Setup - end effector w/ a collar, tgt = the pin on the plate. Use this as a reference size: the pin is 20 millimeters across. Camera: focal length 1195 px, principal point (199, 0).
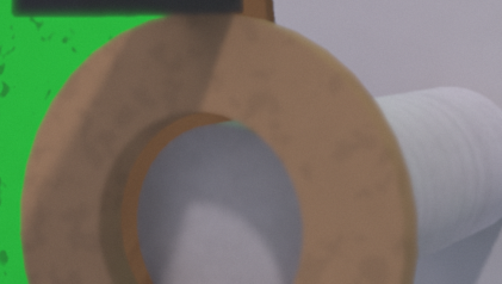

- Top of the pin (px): (223, 230)
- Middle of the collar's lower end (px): (216, 223)
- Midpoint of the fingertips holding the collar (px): (217, 223)
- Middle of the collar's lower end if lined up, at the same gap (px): (211, 234)
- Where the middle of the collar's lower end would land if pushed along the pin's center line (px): (228, 219)
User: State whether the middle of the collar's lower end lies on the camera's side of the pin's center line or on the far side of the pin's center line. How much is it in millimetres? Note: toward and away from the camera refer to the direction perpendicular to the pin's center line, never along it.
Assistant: Camera's side, 1 mm
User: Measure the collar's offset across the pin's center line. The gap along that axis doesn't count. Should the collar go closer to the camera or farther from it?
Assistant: Farther
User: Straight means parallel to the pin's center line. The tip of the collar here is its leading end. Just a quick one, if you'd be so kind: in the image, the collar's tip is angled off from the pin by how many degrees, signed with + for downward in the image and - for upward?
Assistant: +3°
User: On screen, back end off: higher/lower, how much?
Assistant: Higher, 3°
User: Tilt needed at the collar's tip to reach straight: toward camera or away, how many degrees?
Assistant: Toward, 6°
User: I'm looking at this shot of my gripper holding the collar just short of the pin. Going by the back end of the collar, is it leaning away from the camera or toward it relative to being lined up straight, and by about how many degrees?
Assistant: Toward the camera, 6°
